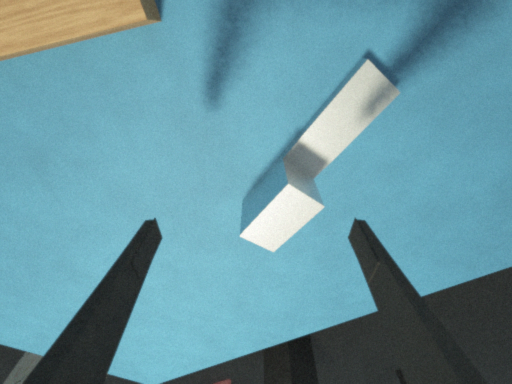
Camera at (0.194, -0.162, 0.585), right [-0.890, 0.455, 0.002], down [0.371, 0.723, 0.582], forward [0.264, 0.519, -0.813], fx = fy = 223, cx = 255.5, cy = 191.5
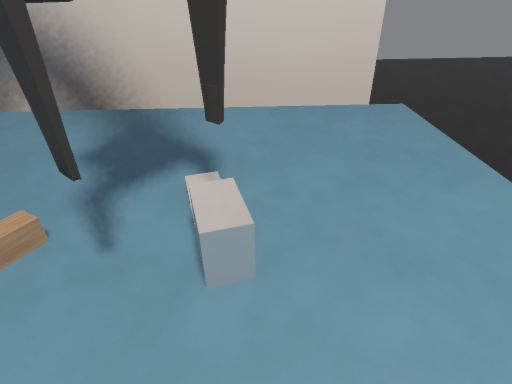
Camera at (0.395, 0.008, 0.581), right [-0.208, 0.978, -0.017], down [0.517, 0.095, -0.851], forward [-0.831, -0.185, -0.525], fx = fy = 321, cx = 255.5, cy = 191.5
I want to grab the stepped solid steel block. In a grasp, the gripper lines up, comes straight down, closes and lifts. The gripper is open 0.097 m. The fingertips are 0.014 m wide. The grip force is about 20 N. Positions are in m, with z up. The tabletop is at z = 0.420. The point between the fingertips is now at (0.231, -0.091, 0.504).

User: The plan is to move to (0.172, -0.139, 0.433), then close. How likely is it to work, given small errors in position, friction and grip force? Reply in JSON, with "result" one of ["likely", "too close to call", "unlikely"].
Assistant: {"result": "unlikely"}

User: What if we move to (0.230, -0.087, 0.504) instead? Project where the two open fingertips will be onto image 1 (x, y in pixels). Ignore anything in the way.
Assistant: (166, 230) and (355, 230)

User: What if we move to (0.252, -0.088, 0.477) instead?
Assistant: (151, 211) and (304, 211)

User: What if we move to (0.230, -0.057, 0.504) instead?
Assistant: (200, 264) and (366, 263)

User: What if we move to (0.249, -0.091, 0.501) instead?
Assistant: (135, 235) and (316, 235)

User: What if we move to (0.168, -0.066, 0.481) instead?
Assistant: (288, 191) and (457, 191)

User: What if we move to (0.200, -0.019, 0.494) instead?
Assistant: (273, 270) and (416, 270)

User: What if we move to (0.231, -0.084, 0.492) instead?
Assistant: (174, 220) and (346, 220)

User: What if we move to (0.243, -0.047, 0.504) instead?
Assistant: (192, 279) and (348, 278)
